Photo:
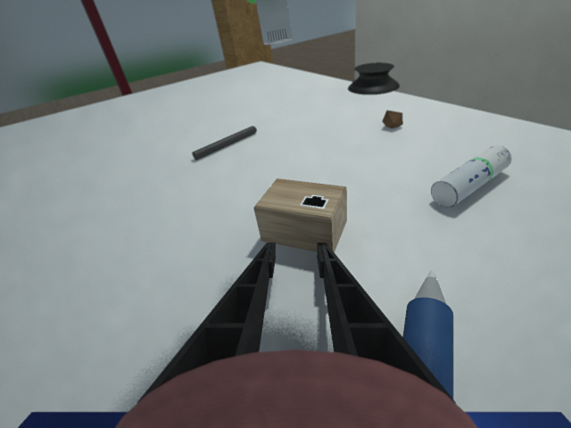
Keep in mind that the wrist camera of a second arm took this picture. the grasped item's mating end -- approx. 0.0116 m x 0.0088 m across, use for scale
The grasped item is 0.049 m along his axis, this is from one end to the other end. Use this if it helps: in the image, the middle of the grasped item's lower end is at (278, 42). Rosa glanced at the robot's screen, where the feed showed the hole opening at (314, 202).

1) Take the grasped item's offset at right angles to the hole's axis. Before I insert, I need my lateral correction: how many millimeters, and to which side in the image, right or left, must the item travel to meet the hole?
8.9 mm, right
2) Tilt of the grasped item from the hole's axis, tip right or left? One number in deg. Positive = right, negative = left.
3
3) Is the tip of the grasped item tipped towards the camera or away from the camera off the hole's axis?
Towards
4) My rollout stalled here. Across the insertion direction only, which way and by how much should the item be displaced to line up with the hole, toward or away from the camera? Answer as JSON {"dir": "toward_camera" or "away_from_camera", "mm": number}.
{"dir": "toward_camera", "mm": 4.5}
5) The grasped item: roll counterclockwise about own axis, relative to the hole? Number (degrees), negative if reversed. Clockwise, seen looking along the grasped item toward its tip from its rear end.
23
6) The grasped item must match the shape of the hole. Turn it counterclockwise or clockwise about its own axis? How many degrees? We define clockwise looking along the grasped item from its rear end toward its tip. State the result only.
23 deg clockwise
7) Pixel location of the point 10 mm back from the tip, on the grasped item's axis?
(273, 13)
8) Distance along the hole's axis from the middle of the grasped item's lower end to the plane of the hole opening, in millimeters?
78.4 mm
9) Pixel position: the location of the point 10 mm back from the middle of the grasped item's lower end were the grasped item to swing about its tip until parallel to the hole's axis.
(274, 13)
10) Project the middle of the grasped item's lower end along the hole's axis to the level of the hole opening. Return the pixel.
(297, 199)
